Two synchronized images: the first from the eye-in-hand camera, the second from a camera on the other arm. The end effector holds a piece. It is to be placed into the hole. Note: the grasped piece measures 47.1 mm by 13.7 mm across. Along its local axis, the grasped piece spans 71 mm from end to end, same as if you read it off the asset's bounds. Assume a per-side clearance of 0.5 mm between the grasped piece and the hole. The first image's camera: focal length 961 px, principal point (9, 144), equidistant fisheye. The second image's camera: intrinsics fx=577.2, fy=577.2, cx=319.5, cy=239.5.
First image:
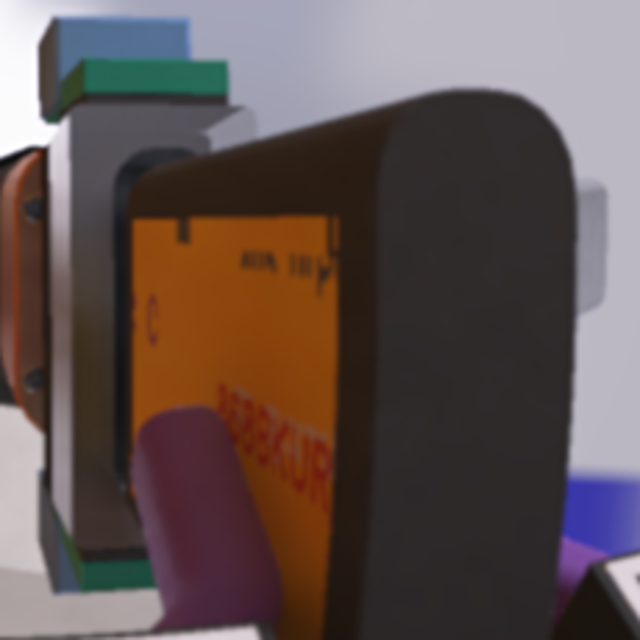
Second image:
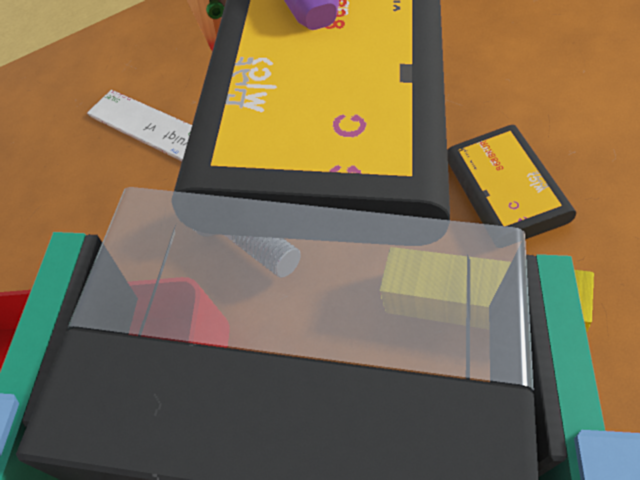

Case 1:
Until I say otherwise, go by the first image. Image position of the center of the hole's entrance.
(168, 327)

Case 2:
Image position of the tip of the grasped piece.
(179, 351)

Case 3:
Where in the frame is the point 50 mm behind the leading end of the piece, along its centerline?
(334, 436)

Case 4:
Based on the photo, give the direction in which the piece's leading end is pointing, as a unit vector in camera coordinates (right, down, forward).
[-0.06, 0.08, 0.99]

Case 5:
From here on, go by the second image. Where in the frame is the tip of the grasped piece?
(309, 219)

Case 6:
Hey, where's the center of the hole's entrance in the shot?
(319, 253)

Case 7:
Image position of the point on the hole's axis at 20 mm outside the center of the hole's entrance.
(335, 160)

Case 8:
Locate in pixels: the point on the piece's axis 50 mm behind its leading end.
(330, 29)

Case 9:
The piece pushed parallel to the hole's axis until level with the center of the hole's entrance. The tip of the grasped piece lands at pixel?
(302, 252)

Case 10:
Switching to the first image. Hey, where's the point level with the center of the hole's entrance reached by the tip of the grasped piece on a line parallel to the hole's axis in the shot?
(168, 348)

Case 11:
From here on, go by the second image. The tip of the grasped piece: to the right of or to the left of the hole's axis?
left

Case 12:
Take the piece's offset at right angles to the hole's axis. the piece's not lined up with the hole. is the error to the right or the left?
to the left

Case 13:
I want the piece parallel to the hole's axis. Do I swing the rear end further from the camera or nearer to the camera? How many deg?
0°

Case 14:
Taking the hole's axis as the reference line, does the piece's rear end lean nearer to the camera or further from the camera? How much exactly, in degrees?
0°

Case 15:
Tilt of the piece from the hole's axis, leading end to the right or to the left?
right

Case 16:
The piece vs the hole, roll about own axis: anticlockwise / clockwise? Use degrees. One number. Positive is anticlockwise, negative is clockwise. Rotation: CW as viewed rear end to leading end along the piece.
0

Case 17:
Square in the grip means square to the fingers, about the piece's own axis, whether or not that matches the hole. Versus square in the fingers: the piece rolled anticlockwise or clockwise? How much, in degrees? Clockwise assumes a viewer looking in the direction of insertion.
0°

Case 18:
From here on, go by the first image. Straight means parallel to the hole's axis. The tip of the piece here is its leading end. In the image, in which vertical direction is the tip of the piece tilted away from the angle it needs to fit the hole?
Up
